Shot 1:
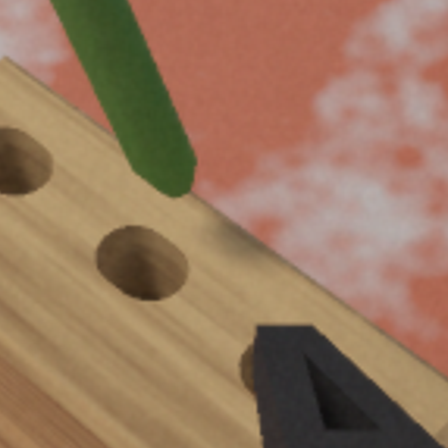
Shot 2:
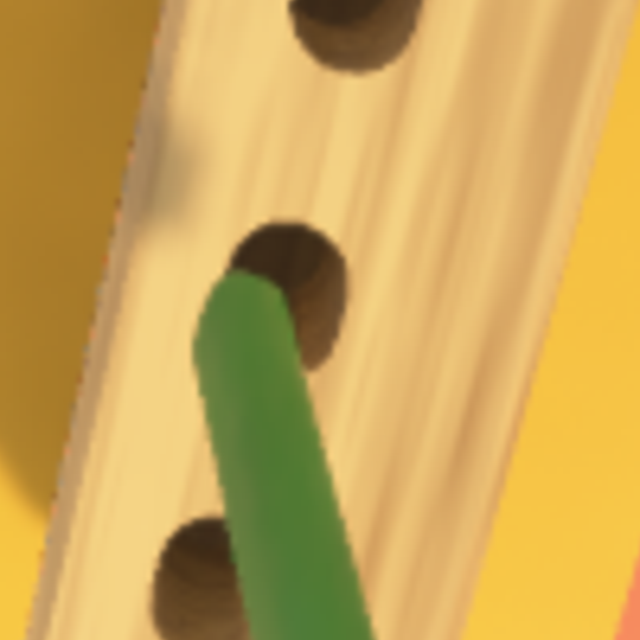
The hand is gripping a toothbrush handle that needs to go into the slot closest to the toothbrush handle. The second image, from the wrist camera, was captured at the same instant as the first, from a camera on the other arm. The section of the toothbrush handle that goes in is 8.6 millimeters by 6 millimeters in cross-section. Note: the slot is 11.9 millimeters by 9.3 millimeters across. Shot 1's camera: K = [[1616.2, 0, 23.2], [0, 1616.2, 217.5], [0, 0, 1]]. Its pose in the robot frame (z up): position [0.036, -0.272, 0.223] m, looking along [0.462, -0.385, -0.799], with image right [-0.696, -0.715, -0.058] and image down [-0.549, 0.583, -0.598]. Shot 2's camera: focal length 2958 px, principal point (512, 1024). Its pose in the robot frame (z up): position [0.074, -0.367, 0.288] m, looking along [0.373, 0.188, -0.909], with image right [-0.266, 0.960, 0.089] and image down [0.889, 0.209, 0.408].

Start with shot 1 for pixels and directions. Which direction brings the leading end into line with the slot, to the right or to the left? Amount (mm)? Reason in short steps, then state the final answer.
Leading end at (173, 183), slot at (141, 262)
Gap along the axis ≈ 12.5 mm
Pushed straight in, it lands at (171, 247)
Its miss has a component of 29.5 px to the right
Scale that way ≈ 8.36 px/mm
Offset = 29.5 / 8.36 = 3.5 mm
Final answer: Left, 3.5 mm

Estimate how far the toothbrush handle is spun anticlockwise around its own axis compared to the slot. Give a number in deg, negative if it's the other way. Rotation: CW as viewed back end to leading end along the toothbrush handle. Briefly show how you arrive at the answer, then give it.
Across its leading end, its midline runs from (162, 193) to (183, 172)
Matched to the slot, that would run from (162, 194) to (183, 172)
So it's rolled about 1° clockwise
Final answer: -1

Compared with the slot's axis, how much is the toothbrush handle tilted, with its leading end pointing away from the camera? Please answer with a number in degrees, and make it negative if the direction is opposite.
-3

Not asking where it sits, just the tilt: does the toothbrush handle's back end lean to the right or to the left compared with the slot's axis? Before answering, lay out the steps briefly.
Leading end at (173, 183)
20 mm back along its center line: (118, 64)
If it were straight, that would be at (176, 65)
The difference has a component of 57.6 px to the left
At about 9.56 px/mm, that's 57.6 / 9.56 = 6.0 mm
Its back end leans asin(6.0 / 20) = 17° that way, so its leading end points to the right
Final answer: Left

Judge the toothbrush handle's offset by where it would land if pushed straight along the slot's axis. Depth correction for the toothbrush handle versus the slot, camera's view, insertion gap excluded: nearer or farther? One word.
nearer
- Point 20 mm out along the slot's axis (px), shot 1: (141, 157)
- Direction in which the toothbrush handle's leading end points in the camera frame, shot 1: [0.35, 0.61, 0.71]
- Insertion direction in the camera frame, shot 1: [0.06, 0.60, 0.80]
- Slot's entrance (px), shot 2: (282, 301)
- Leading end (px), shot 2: (232, 305)
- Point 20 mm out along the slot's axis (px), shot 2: (288, 355)
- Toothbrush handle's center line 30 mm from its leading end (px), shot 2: (286, 528)
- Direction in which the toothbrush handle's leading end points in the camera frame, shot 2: [-0.18, -0.65, 0.74]
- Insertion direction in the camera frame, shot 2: [-0.09, -0.41, 0.91]
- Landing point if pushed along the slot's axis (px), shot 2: (231, 273)

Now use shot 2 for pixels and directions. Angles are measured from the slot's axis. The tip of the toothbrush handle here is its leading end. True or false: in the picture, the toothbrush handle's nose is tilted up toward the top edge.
True

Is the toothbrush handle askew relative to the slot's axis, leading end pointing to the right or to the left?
Left

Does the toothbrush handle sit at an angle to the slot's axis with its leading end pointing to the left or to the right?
Left

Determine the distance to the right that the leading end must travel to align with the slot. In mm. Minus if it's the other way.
3.7

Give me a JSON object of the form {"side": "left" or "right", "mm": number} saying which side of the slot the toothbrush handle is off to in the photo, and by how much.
{"side": "left", "mm": 3.7}
